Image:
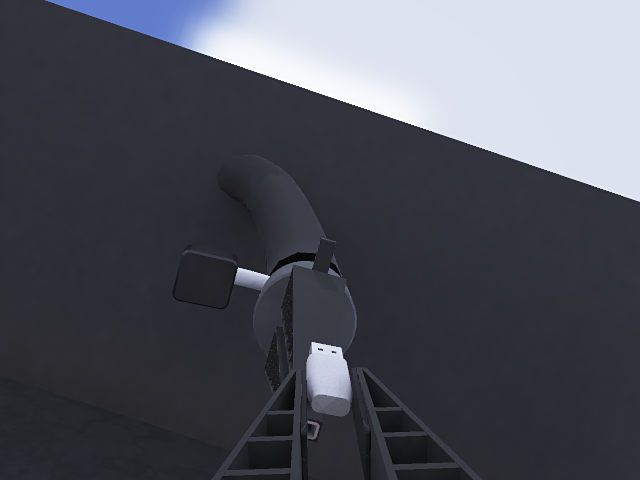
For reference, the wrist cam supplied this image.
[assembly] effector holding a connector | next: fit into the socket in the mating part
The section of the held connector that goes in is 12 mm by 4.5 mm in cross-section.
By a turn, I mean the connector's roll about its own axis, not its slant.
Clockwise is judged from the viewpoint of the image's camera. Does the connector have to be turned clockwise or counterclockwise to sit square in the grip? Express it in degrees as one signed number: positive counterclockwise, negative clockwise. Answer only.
13
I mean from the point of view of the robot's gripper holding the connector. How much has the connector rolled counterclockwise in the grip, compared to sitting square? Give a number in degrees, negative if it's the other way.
-13
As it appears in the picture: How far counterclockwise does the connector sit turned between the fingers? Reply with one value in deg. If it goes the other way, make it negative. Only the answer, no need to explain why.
-13
